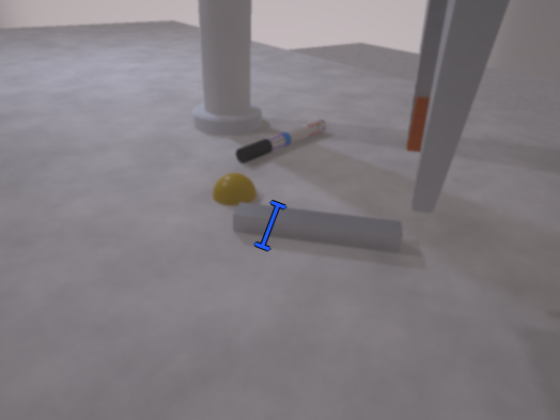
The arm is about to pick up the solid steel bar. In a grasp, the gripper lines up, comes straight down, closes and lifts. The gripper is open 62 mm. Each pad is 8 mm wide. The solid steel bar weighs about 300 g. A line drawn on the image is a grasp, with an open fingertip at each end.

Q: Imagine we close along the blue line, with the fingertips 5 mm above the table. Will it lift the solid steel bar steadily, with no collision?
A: Yes.
